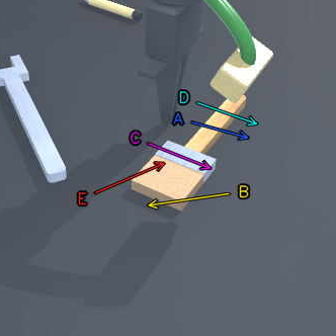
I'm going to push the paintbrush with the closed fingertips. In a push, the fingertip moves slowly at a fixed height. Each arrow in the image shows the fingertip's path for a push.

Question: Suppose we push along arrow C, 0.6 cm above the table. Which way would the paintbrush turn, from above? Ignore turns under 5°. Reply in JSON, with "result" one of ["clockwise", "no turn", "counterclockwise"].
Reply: {"result": "counterclockwise"}
